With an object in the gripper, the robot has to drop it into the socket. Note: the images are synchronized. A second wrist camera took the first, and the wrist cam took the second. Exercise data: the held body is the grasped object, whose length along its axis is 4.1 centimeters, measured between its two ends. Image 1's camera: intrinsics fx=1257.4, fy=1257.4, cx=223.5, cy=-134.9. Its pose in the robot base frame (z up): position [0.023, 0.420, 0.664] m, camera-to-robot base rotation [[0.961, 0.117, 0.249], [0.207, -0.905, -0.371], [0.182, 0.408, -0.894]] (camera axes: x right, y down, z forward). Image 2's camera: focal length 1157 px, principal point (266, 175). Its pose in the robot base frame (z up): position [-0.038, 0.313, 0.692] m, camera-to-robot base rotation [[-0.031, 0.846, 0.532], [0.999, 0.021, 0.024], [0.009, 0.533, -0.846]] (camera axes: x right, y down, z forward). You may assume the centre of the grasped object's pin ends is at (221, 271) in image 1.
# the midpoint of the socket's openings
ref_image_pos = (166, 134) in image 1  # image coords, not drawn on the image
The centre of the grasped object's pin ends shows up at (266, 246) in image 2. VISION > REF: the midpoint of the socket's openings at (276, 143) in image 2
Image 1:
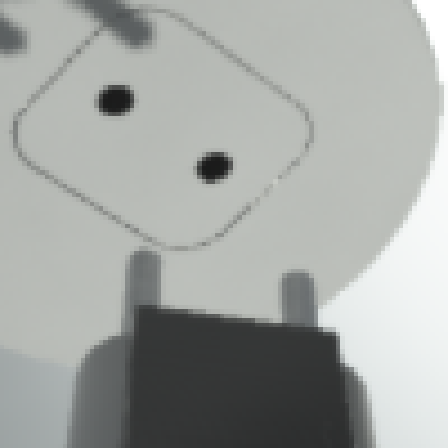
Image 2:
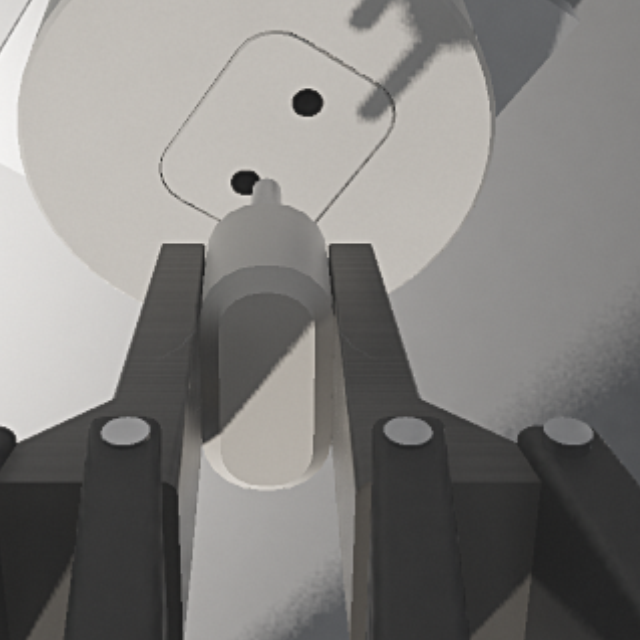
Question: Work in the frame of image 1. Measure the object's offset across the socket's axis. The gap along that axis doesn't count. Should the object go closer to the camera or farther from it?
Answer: Closer
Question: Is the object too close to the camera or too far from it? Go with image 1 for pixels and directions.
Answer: Too far
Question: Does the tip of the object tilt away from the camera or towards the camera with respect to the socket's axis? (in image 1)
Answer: away
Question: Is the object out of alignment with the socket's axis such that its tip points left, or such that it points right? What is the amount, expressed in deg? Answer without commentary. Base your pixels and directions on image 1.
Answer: 9.7 degrees right
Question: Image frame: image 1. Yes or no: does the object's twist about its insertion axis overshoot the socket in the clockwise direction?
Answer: No
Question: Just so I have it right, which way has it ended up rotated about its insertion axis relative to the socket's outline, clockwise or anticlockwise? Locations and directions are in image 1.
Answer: Anticlockwise
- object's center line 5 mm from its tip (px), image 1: (221, 299)
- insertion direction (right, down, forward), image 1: [-0.18, -0.41, 0.89]
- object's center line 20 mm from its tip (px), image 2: (266, 309)
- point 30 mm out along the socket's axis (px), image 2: (279, 245)
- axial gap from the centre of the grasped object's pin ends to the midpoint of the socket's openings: 25.3 mm
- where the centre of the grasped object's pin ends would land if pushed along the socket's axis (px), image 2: (265, 161)
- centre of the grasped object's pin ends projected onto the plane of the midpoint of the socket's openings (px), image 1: (189, 146)
